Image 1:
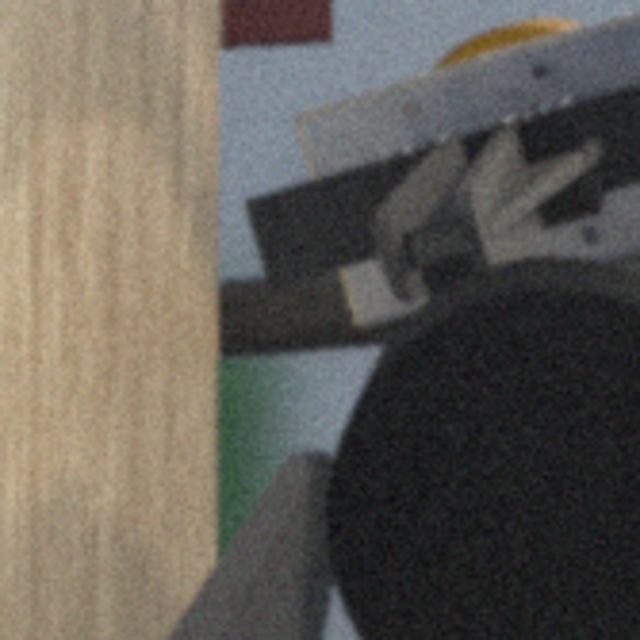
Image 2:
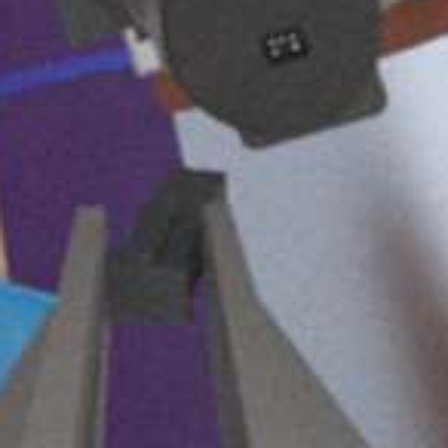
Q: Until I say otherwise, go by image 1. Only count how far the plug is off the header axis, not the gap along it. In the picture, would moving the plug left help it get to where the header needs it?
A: No

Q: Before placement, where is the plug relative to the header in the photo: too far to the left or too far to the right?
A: It's too far to the left.

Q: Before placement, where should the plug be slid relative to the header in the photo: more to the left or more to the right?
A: It should be slid more to the right.

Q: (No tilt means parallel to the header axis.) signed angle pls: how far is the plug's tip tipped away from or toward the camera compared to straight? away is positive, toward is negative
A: -2°

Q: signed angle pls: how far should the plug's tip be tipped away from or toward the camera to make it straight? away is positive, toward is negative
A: +2°

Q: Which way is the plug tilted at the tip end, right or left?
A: Right
